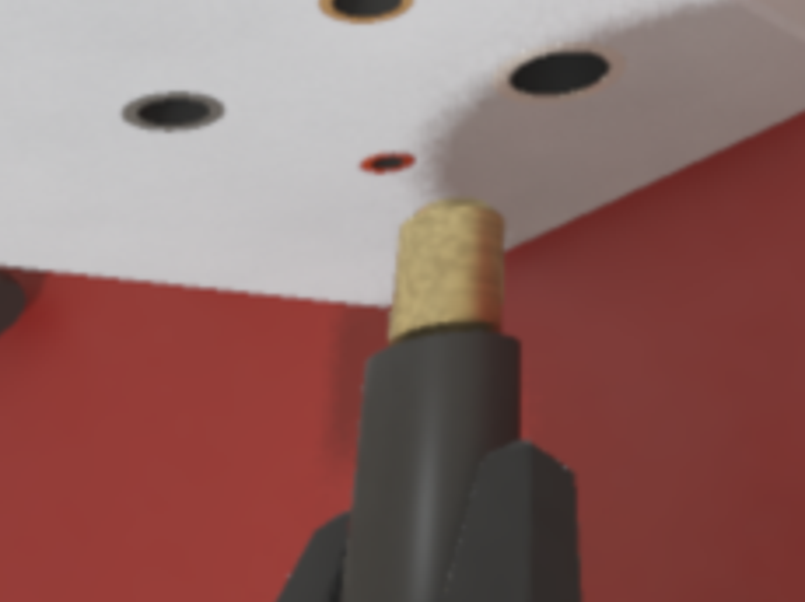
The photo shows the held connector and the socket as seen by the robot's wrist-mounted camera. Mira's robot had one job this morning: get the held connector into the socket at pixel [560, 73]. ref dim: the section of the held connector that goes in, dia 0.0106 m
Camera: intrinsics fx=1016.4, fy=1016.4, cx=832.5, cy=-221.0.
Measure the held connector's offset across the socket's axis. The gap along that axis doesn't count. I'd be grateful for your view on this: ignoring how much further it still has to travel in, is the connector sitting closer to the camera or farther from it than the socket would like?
farther
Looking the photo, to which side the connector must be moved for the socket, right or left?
Right
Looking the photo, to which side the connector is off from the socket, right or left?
Left
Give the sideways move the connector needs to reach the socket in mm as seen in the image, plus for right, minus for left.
+11.5 mm
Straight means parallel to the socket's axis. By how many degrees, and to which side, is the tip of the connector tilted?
3° to the right
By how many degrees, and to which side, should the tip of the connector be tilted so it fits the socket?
3° to the left
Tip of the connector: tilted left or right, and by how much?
Right by 3°
